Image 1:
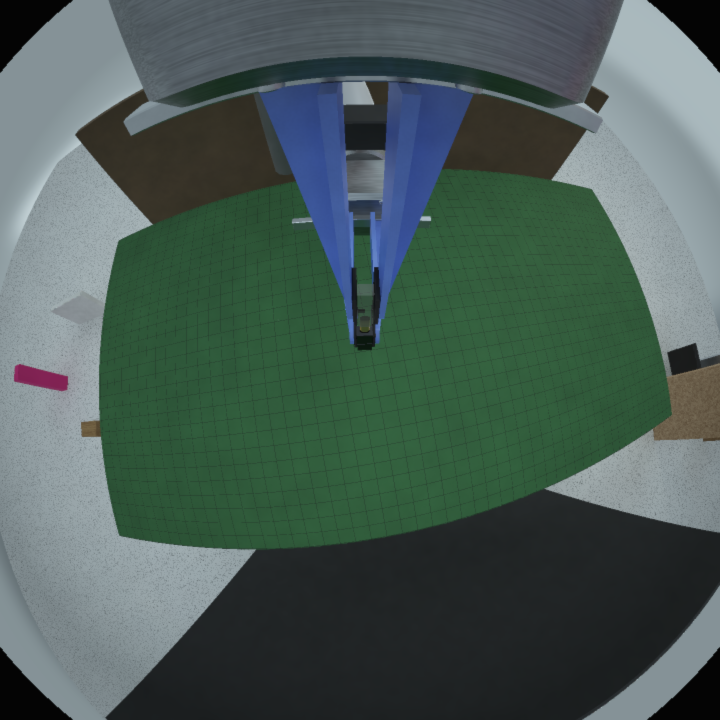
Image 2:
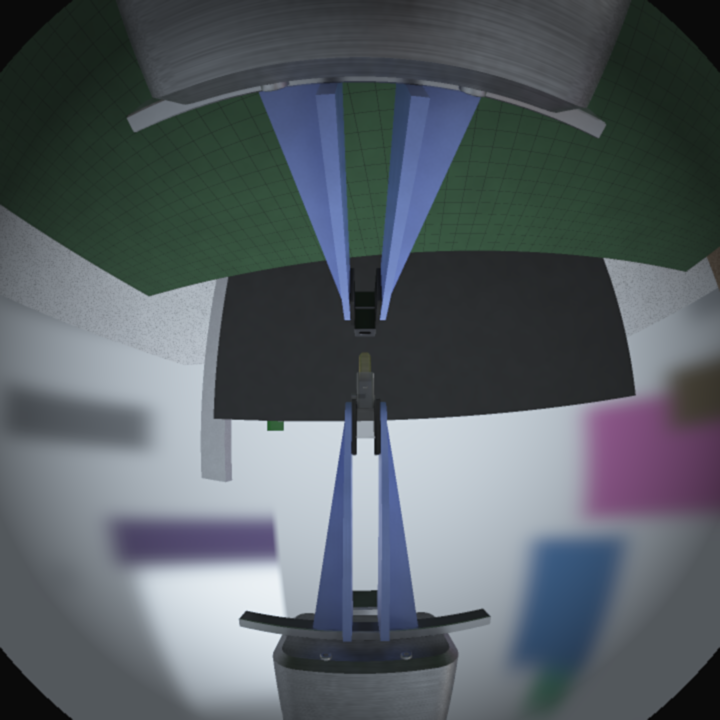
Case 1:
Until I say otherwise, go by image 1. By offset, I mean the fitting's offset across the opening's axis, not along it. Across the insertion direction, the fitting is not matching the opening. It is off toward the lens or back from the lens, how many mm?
Toward the lens, 4.8 mm.

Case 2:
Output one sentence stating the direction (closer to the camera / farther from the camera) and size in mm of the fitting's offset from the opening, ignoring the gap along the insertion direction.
The fitting is 4.8 mm closer to the camera.
